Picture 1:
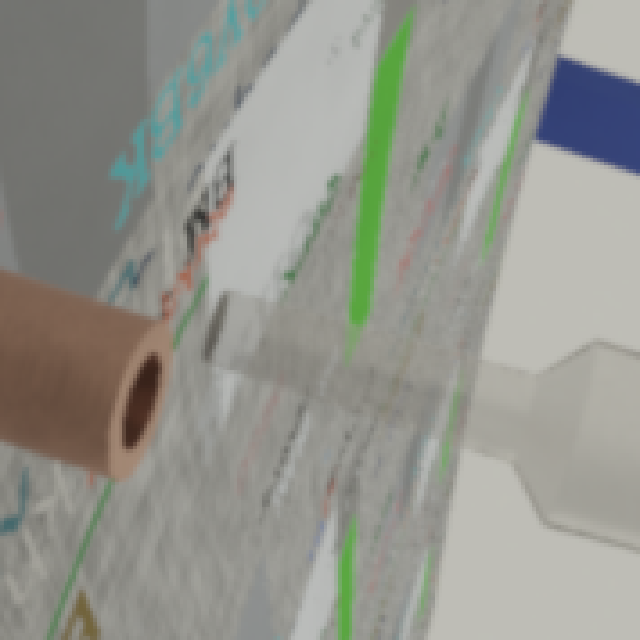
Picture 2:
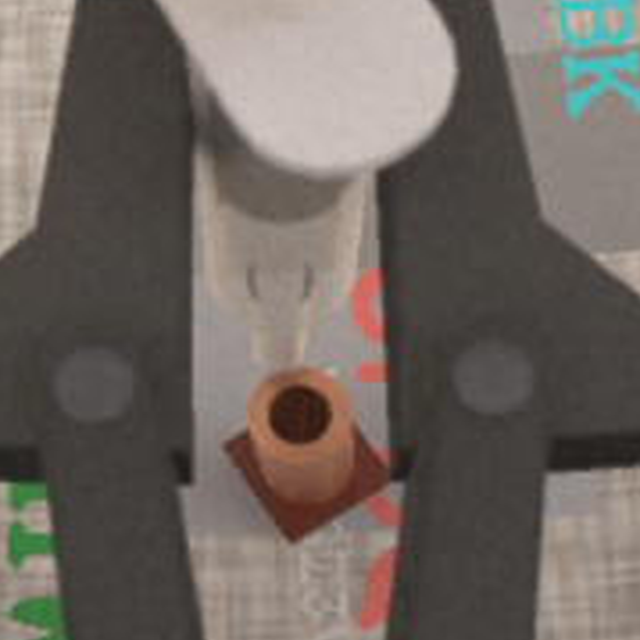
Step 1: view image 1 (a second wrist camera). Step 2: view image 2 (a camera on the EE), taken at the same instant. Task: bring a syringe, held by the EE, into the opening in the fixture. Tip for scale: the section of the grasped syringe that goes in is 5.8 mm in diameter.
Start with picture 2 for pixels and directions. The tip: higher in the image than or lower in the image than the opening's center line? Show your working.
Tip at (278, 352), opening at (299, 414)
Gap along the axis ≈ 3.0 mm
Pushed straight in, it lands at (280, 360)
Its miss has a component of 54.7 px up in the image
Scale that way ≈ 9.73 px/mm
Offset = 54.7 / 9.73 = 5.6 mm
=> Higher
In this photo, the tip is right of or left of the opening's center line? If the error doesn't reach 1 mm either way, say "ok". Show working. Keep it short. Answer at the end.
Tip at (278, 352), opening at (299, 414)
Gap along the axis ≈ 3.0 mm
Pushed straight in, it lands at (280, 360)
Its miss has a component of 19.7 px left
Scale that way ≈ 10.42 px/mm
Offset = 19.7 / 10.42 = 1.9 mm
=> Left
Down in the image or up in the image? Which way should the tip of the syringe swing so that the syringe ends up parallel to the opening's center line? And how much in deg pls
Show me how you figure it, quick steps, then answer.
Tip at (278, 352)
50 mm back along its center line: (283, 138)
If it were straight, that would be at (245, 170)
The difference has a component of 32.1 px up in the image
At about 13.1 px/mm, that's 32.1 / 13.1 = 2.5 mm
Its back end leans asin(2.5 / 50) = 3° that way, so its tip points down in the image
=> 3° up
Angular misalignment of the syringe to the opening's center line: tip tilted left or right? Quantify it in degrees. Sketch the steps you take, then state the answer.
Tip at (278, 352)
50 mm back along its center line: (283, 138)
If it were straight, that would be at (245, 170)
The difference has a component of 37.0 px right
At about 14.35 px/mm, that's 37.0 / 14.35 = 2.6 mm
Its back end leans asin(2.6 / 50) = 3° that way, so its tip points left
=> 3° left
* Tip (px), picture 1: (215, 325)
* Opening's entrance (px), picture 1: (141, 401)
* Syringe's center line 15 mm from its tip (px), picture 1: (435, 392)
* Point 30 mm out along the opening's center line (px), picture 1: (589, 540)
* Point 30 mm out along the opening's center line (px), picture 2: (286, 334)
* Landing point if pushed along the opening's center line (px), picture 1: (175, 312)
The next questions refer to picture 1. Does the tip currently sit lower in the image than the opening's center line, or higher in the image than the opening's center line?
Higher
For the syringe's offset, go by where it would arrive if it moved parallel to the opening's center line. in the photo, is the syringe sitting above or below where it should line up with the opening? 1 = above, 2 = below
1
